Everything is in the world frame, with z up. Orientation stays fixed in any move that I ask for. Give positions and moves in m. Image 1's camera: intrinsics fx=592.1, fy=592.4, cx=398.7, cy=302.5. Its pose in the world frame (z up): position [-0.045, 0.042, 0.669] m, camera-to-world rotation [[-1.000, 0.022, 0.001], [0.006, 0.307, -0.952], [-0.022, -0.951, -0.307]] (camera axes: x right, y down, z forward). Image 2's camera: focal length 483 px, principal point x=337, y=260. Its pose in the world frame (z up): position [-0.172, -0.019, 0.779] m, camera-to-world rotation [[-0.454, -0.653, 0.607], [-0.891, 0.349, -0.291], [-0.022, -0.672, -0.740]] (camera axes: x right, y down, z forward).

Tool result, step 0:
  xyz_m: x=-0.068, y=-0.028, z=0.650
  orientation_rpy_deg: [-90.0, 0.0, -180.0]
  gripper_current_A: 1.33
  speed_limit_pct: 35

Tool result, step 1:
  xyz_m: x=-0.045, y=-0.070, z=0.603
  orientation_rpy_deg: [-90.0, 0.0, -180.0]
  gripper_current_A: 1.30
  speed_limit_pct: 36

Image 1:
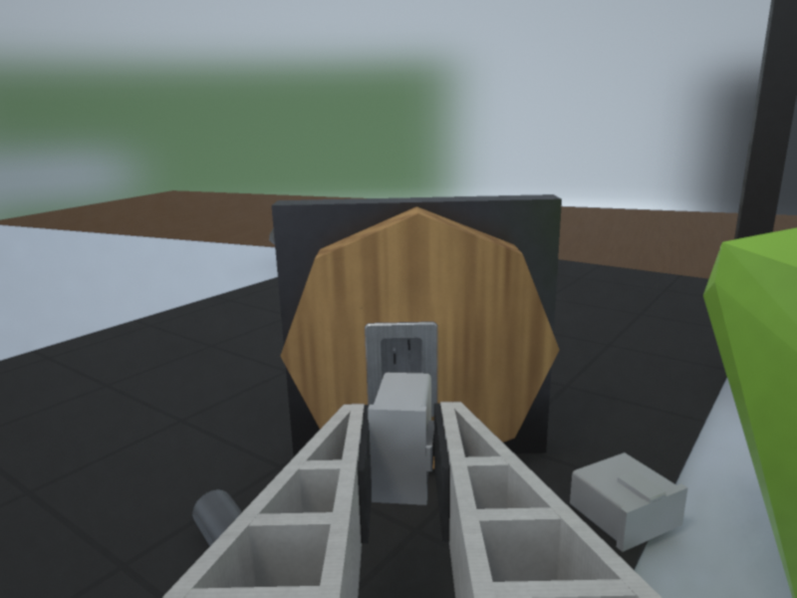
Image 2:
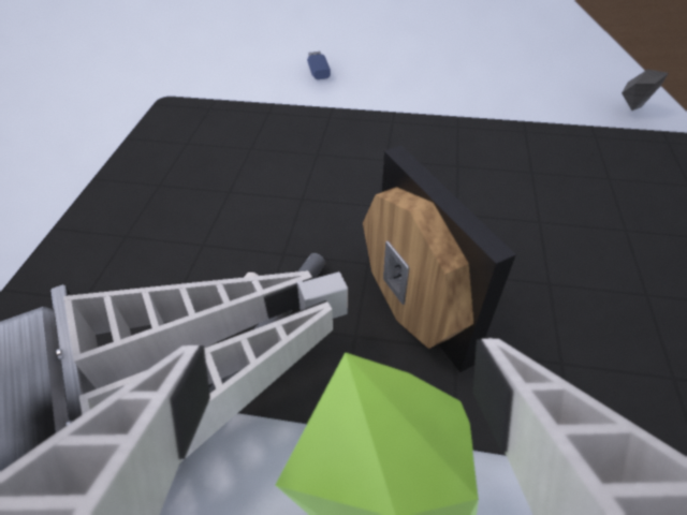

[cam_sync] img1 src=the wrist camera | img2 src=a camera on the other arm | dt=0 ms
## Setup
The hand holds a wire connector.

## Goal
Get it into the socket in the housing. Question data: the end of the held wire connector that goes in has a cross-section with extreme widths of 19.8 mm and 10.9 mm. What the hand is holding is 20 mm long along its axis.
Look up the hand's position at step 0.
x=-0.068, y=-0.028, z=0.650

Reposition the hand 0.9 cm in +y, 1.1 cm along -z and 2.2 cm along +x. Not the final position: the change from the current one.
x=0.022, y=0.009, z=-0.011
